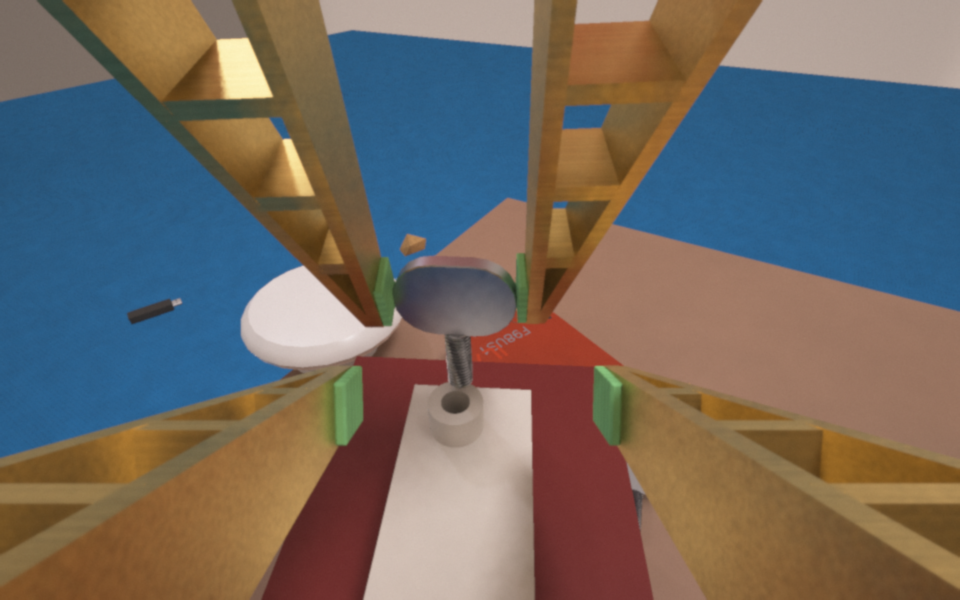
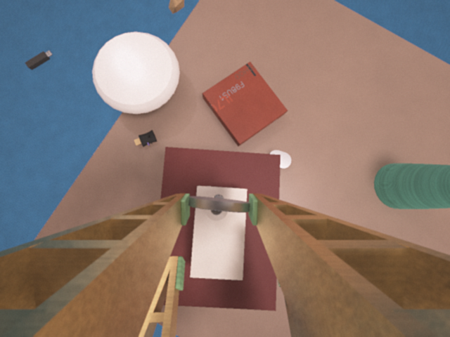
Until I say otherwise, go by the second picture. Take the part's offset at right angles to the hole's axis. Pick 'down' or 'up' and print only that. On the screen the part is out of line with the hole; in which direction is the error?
up

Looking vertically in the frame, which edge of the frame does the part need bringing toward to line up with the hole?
The bottom edge

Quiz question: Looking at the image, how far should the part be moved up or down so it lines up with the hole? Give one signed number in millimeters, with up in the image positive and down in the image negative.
-7 mm

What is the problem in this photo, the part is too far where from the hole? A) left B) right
B

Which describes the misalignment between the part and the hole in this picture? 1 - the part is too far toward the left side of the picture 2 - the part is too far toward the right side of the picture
2

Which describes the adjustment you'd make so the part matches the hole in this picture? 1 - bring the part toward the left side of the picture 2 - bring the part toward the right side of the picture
1
